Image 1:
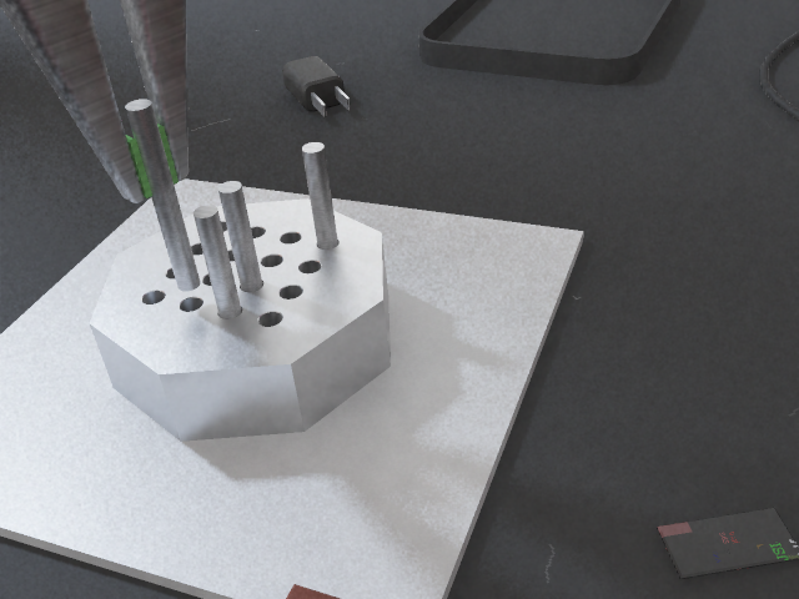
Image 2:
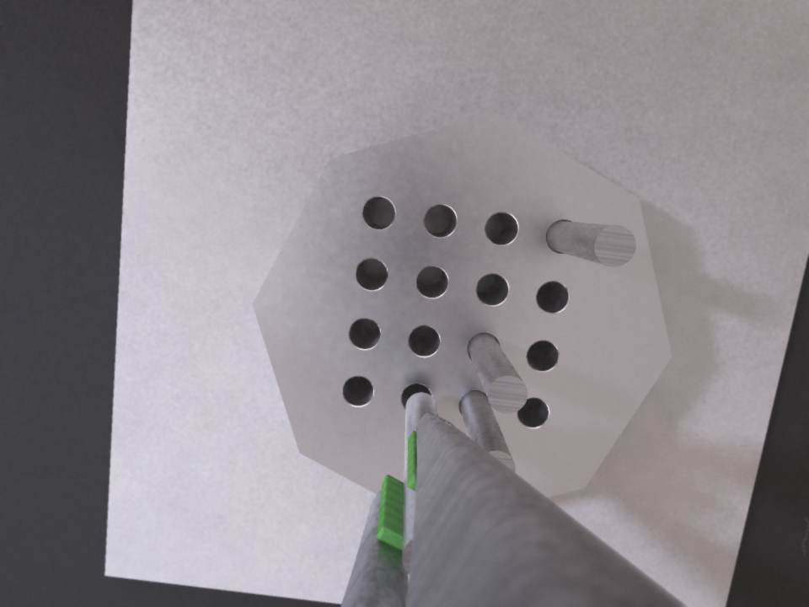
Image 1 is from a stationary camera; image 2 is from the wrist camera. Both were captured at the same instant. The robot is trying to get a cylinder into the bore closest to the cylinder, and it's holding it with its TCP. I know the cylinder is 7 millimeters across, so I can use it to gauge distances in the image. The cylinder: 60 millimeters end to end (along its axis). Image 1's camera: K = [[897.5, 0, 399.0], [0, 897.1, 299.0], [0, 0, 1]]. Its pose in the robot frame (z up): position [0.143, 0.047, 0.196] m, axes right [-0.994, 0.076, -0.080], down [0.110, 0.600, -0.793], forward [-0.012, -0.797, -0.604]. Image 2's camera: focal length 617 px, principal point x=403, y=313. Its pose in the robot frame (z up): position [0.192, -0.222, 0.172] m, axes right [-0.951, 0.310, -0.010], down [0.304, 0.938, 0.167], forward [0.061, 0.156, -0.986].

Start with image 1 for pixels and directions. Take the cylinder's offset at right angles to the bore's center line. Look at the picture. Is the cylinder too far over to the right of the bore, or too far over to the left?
right

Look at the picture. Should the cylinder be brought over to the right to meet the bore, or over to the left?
left

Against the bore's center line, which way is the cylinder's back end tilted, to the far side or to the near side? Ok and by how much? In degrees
0°
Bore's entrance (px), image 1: x=191, y=304
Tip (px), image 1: x=189, y=284
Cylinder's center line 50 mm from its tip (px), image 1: x=147, y=137
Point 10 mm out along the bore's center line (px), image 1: x=183, y=278
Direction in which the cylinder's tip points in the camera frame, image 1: [0.08, 0.79, 0.61]
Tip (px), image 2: x=421, y=407
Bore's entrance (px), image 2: x=416, y=398
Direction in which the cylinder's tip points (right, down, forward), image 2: [0.01, -0.18, 0.98]
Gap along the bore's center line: 7.4 mm
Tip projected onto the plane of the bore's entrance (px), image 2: x=420, y=397
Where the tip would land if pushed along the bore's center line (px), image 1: x=194, y=303

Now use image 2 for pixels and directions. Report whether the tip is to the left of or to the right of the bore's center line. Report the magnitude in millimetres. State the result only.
Right, 1.0 mm

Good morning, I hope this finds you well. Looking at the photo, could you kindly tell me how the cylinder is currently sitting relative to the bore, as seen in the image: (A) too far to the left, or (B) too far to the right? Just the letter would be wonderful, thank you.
B
